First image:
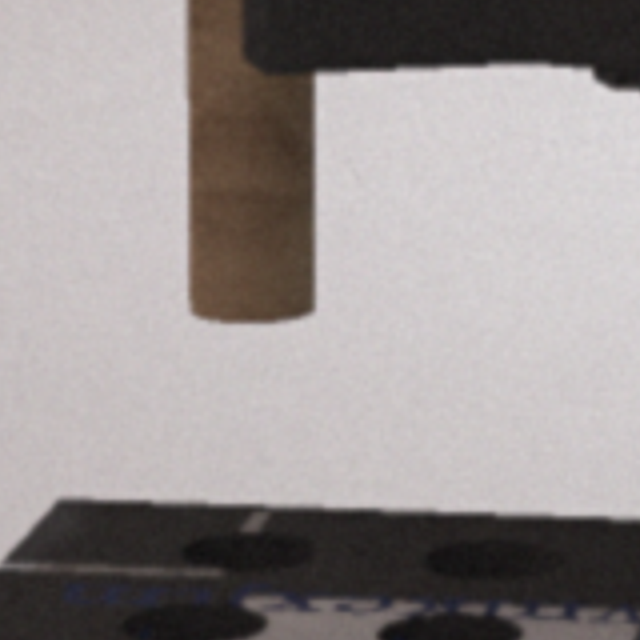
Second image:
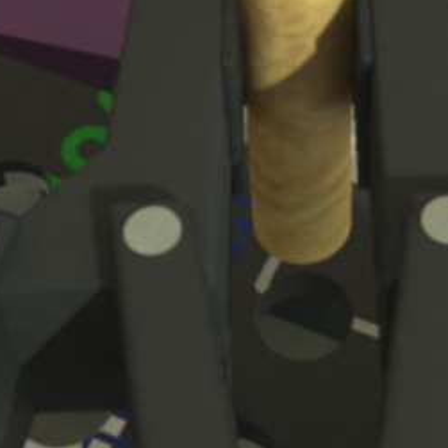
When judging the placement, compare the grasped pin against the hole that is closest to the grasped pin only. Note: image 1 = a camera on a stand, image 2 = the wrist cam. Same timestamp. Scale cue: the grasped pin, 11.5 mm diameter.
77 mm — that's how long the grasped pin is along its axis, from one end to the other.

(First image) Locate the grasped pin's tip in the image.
[253, 309]
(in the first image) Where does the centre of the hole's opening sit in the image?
[249, 551]
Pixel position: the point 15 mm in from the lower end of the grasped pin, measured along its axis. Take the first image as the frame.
[251, 147]
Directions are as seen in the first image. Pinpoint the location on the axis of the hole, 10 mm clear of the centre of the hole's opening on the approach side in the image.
[248, 445]
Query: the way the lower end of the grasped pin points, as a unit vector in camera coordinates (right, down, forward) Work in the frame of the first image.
[-0.01, 0.99, 0.16]
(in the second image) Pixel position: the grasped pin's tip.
[302, 221]
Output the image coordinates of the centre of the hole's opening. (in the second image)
[304, 315]
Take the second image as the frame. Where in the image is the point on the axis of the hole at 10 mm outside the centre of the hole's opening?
[303, 274]
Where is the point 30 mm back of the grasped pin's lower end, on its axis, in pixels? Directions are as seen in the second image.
[297, 61]
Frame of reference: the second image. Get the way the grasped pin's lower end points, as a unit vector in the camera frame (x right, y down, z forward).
[-0.02, 0.68, 0.73]
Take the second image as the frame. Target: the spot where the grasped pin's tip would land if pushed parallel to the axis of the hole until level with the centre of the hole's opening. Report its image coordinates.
[304, 318]
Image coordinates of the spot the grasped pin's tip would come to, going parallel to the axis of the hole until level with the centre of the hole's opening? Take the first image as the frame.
[255, 551]
